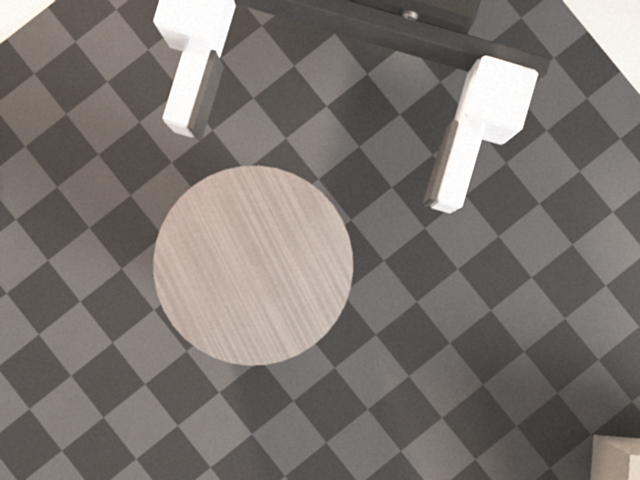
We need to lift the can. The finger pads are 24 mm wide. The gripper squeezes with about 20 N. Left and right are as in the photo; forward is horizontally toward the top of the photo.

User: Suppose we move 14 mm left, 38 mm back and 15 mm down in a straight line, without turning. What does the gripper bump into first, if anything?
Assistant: Nothing
